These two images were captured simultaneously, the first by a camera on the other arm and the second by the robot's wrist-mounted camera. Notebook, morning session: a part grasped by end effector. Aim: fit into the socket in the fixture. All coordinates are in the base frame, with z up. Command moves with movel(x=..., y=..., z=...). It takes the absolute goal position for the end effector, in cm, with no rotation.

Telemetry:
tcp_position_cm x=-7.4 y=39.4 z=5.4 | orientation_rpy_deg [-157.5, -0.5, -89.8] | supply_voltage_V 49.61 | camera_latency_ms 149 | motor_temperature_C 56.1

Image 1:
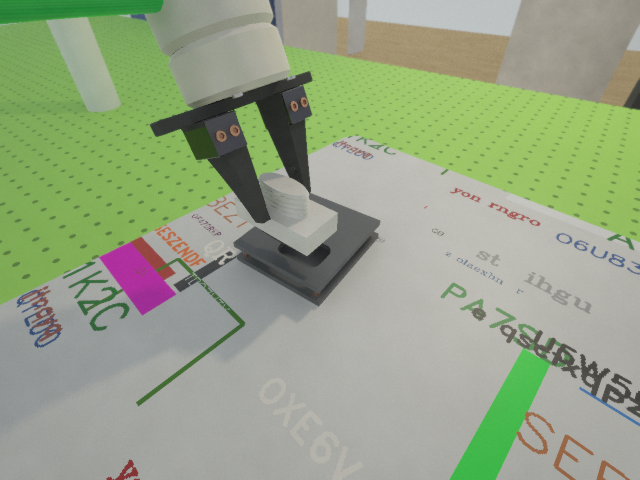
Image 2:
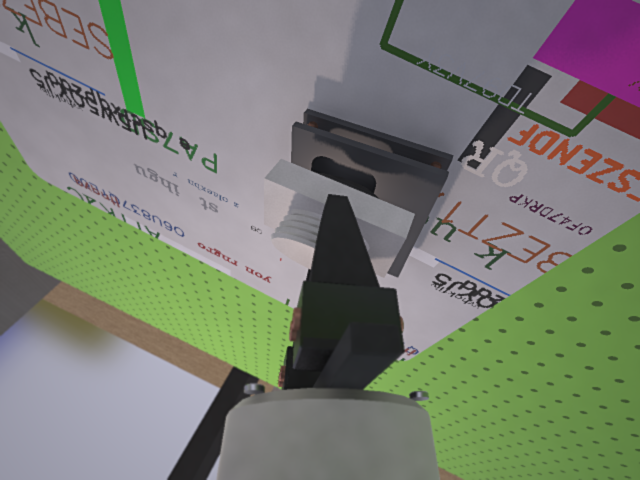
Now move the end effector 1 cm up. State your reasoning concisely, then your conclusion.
Now at x=-7.4 y=39.4 z=5.4
Move by x=0.0 y=0.0 z=1.0
x: -7.4 + 0.0 = -7.4
y: 39.4 + 0.0 = 39.4
z: 5.4 + 1.0 = 6.4
So: movel(x=-7.4, y=39.4, z=6.4)
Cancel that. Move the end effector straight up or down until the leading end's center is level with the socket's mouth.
movel(x=-7.4, y=39.4, z=4.2)
